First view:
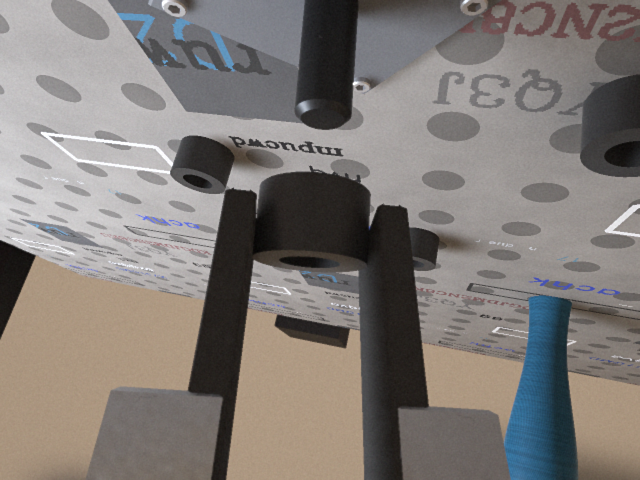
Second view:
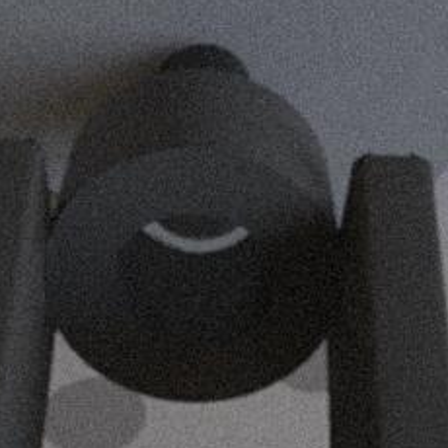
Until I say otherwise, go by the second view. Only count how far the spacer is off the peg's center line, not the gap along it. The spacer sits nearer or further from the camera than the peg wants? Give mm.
Nearer, 8.3 mm.

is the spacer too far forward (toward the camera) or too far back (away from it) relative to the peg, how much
too far forward, 8.3 mm

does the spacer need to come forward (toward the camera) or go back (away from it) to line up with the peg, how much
back, 8.3 mm
